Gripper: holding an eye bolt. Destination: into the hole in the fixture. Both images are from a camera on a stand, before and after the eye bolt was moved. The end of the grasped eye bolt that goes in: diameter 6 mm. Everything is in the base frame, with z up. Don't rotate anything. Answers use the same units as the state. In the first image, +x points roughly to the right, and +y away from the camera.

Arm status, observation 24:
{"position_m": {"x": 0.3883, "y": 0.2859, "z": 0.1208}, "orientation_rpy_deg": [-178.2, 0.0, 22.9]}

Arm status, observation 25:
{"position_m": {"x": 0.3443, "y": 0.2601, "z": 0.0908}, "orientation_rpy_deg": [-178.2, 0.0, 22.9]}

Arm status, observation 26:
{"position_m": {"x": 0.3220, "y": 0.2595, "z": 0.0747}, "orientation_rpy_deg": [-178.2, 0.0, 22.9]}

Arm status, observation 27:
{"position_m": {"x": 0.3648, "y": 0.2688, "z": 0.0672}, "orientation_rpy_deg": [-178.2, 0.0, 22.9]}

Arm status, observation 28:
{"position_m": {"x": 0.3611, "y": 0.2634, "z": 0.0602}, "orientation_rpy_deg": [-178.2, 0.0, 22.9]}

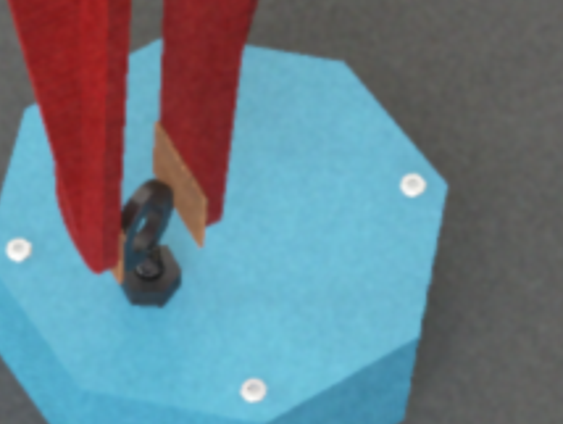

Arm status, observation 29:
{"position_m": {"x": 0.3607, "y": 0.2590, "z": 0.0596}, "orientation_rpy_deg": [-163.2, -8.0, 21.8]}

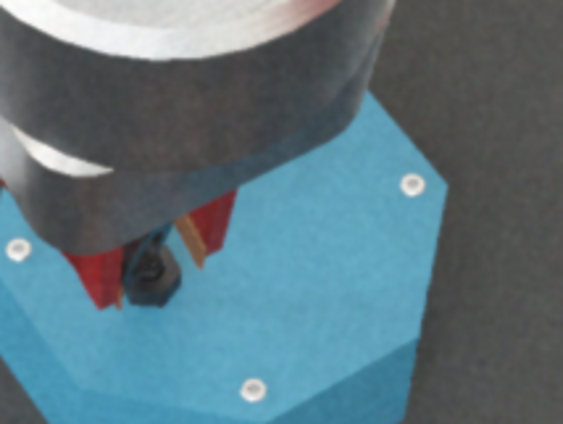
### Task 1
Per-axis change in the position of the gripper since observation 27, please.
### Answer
{"x": -0.0041, "y": -0.0098, "z": -0.0076}
